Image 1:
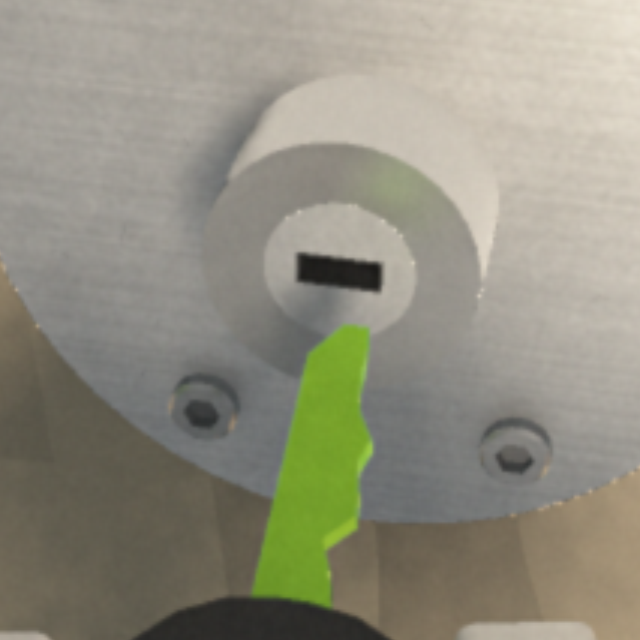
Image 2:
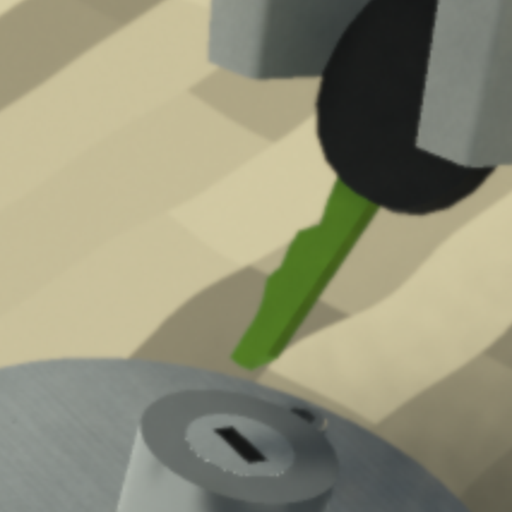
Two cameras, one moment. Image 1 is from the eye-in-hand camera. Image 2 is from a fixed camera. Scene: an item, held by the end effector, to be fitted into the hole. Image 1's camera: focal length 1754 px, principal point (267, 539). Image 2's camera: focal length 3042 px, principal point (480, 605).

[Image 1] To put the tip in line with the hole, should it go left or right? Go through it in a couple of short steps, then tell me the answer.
Tip at (357, 332), hole at (339, 272)
Gap along the axis ≈ 8.8 mm
Pushed straight in, it lands at (376, 271)
Its miss has a component of 35.4 px right
Scale that way ≈ 12.77 px/mm
Offset = 35.4 / 12.77 = 2.8 mm
Answer: Left
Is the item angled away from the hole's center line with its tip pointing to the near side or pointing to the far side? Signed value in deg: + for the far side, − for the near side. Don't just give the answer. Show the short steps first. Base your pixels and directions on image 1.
If it were straight, the item would be seen about 34° from end-on
It's seen about 59° from end-on
Its back end leans 59 - 34 = 25° to the far side, so its tip points to the near side
Answer: -25
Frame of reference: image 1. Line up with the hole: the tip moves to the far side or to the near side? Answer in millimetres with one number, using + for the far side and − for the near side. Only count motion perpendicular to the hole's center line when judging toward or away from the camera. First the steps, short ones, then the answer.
Image 1: tip at (357, 332), hole at (339, 272)
Image 2: tip at (240, 363), hole at (240, 445)
Let g be the gap along the axis, d the offset away from image 1's camera, and s the offset to the right in image 1
s ≈ 2.8 mm
In image 1 it looks 3.7 mm out along the axis: 0.54 g + 0.84 d - 0.02 s = 3.7
In image 2 it looks 8.5 mm out along the axis: 0.86 g + 0.26 d + 0.44 s = 8.5
Solving: g = 8.8 mm, d = -1.2 mm
Answer: 1.2
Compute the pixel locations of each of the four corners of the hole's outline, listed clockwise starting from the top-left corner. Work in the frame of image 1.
(296, 251), (384, 262), (381, 293), (295, 281)
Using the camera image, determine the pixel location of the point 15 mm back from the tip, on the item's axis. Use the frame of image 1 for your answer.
(317, 510)
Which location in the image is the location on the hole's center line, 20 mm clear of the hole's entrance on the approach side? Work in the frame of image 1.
(287, 419)
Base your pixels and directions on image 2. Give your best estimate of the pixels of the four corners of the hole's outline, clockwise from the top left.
(212, 429), (232, 426), (268, 460), (248, 464)
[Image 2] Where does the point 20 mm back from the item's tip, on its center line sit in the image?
(342, 212)
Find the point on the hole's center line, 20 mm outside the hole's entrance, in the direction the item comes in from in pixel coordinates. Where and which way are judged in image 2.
(284, 289)
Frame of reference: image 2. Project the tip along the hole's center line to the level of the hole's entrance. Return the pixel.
(221, 431)
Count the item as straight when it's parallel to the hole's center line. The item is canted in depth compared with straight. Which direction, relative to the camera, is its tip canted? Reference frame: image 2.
Toward the camera
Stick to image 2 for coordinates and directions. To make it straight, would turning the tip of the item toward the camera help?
No
